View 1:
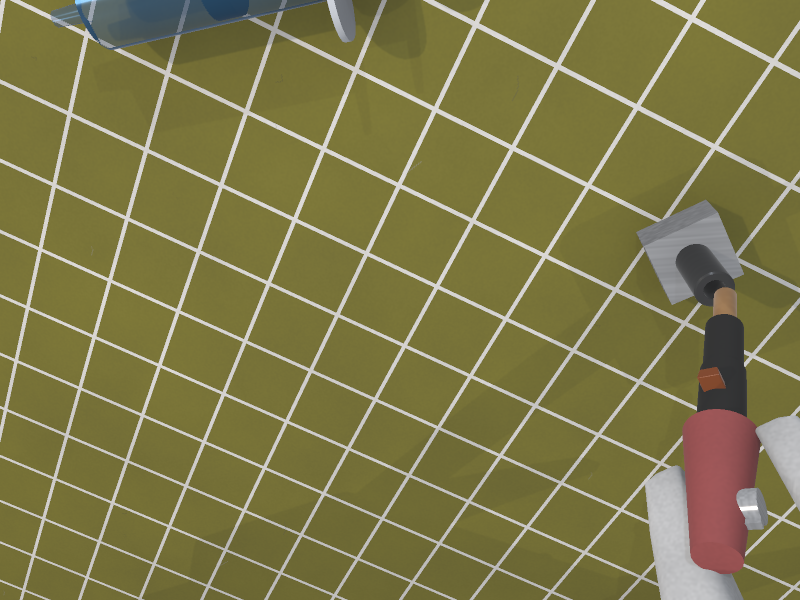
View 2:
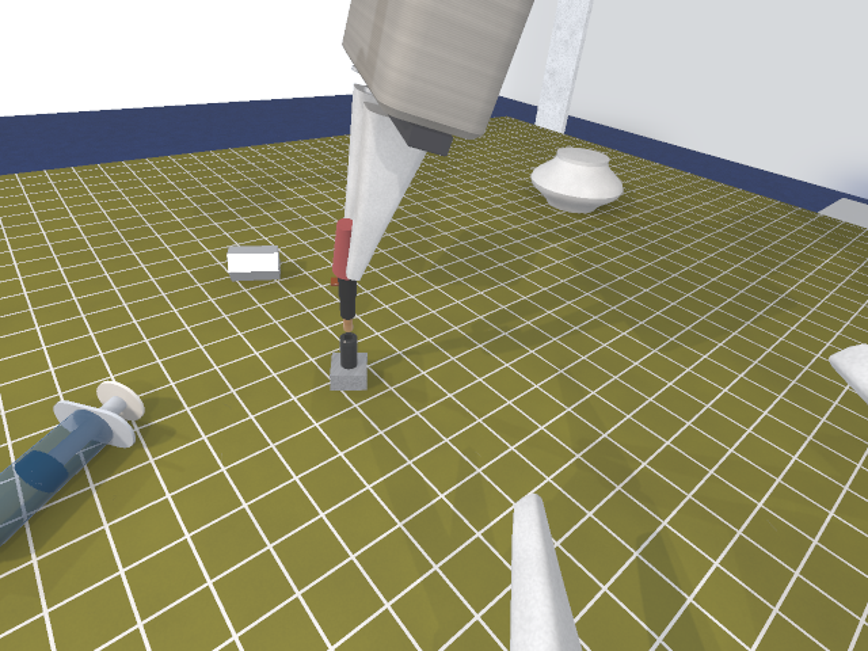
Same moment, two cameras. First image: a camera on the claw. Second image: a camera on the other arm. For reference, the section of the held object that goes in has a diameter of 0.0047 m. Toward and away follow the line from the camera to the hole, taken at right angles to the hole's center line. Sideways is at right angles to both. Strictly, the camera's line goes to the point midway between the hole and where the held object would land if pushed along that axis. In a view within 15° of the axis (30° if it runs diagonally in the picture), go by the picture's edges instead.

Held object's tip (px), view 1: (725, 295)
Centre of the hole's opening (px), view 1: (714, 289)
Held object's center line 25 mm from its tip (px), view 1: (723, 367)
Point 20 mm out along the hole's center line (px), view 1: (744, 332)
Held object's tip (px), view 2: (348, 328)
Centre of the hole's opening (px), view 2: (348, 336)
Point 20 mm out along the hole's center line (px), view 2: (347, 303)
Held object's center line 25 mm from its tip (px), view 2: (347, 296)
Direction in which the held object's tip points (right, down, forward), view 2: [-0.13, 0.59, 0.80]
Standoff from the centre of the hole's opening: 4.4 mm
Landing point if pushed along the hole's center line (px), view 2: (348, 335)
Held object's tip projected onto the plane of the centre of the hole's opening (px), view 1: (719, 287)
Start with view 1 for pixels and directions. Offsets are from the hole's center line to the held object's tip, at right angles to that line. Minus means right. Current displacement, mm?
-1.1 mm
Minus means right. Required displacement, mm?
1.1 mm
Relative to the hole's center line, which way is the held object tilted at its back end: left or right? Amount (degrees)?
18.6 degrees left
